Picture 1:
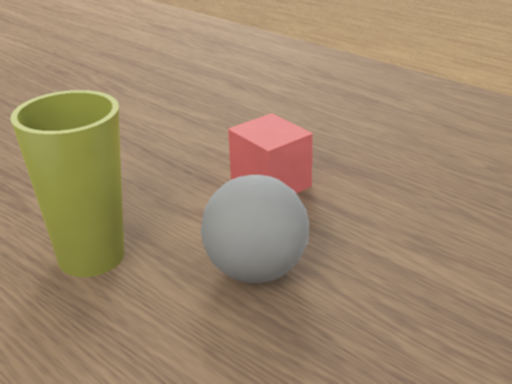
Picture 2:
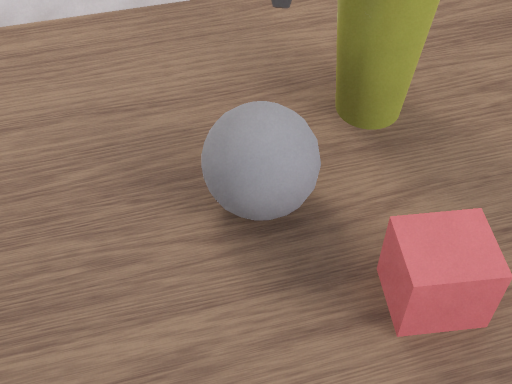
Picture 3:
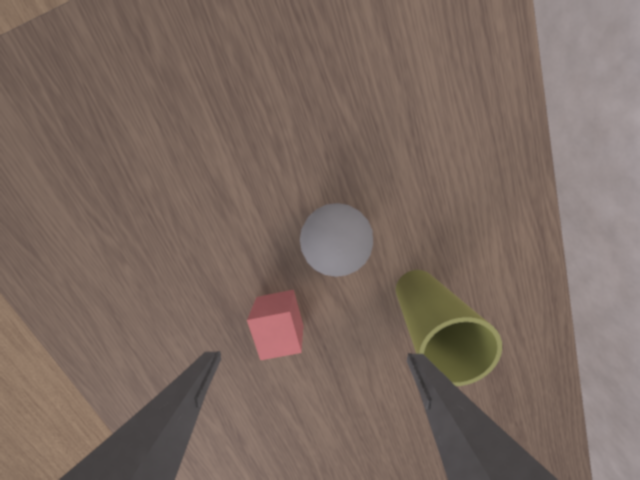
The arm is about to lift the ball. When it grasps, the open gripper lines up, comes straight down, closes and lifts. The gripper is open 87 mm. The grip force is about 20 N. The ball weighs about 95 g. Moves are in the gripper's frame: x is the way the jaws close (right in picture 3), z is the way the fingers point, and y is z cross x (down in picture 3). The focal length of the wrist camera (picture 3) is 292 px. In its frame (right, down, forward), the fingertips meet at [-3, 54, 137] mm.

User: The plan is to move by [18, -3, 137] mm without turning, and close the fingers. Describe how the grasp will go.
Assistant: It's held firmly, and lifts cleanly.

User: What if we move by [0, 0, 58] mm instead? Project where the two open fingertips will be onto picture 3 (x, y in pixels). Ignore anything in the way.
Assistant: [249, 294] and [381, 296]

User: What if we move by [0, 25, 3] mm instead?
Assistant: [227, 393] and [399, 394]
